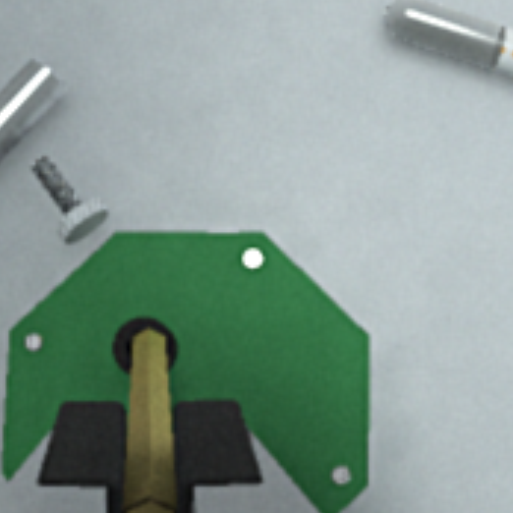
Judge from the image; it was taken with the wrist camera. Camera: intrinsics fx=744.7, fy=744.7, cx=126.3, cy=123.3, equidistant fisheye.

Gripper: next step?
Tilt the held item's rear end 6.1° left and 21.0° toward the top of the picture, pivoting on its tip. Roll it 21.1° counterclockwise, as seen from its rear end. Shift the held item 1.7 mm left and 0.6 mm toward the bottom of the picture. Then guide it straight in.
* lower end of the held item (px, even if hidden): x=149, y=344
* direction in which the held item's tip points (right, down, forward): [0.03, -0.01, 1.00]
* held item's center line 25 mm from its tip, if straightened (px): x=135, y=337
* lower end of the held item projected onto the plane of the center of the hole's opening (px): x=150, y=345
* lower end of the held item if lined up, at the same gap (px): x=141, y=346
